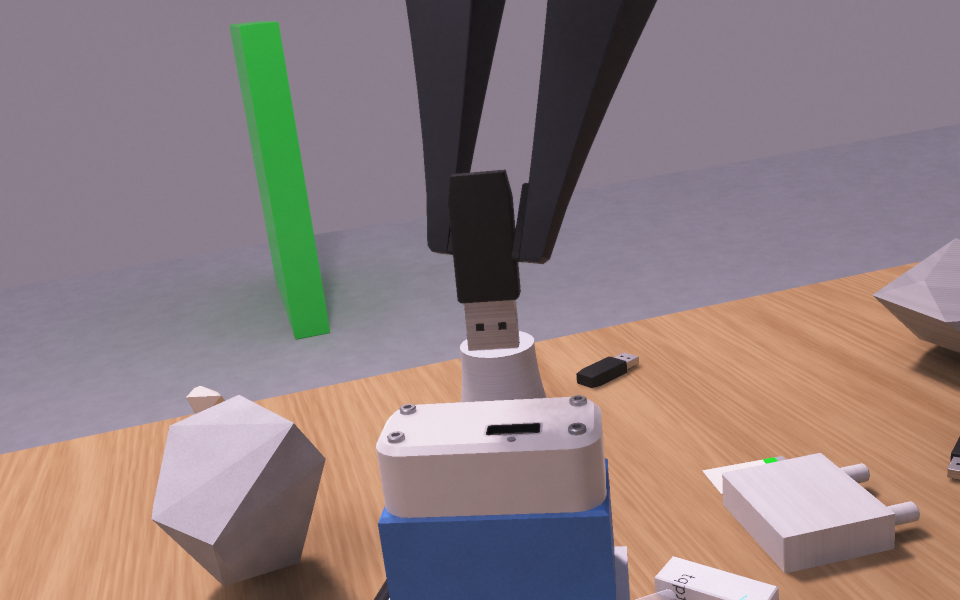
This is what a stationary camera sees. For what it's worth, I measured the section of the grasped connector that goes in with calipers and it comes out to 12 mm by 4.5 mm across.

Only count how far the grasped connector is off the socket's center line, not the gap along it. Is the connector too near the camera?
No
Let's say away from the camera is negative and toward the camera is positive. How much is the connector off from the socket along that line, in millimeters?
-6.8 mm
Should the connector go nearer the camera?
Yes
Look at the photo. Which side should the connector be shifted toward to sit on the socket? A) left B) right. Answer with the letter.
B
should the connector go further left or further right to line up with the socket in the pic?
further right
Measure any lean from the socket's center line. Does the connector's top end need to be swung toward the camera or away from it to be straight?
The top end needs to be swung toward the camera.
